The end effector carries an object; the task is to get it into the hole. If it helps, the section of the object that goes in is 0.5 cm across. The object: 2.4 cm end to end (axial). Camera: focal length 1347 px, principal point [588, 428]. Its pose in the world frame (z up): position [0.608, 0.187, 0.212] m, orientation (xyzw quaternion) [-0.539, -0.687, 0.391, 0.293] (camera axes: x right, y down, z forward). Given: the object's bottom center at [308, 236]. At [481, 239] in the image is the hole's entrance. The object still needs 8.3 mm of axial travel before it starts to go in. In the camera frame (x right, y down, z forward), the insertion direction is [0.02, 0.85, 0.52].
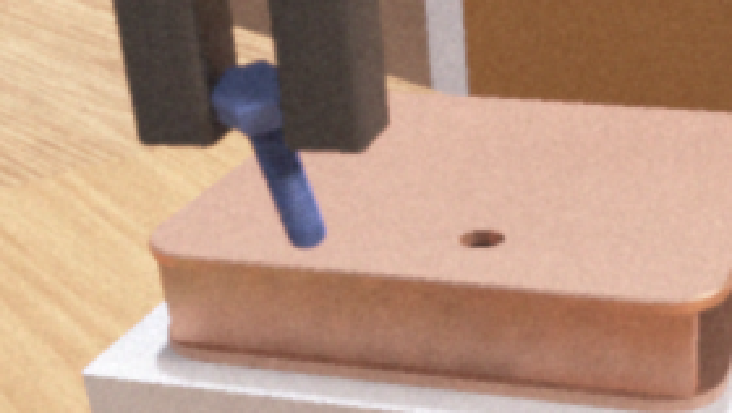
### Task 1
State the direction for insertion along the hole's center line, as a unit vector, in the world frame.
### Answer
[0.00, 0.00, -1.00]
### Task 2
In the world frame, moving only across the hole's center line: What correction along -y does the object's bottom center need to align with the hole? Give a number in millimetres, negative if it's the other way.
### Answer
-15
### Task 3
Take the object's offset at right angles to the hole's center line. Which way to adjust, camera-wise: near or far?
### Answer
Far.
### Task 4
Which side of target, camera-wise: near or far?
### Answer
Near.
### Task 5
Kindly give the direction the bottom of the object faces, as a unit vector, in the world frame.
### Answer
[-0.41, -0.03, -0.91]
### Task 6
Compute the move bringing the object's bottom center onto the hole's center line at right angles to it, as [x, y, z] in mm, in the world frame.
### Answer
[-21.5, 14.8, 0.0]
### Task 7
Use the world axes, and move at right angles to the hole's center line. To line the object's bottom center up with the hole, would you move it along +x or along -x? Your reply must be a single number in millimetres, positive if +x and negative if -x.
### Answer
-22
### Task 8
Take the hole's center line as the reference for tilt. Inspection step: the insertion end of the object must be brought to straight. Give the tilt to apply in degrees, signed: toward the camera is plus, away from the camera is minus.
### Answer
23°
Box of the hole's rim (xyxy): [458, 229, 505, 248]
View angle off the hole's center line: 67 deg
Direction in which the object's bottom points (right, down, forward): [0.09, 0.57, 0.82]
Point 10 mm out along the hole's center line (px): [477, 169]
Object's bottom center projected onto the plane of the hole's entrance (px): [316, 296]
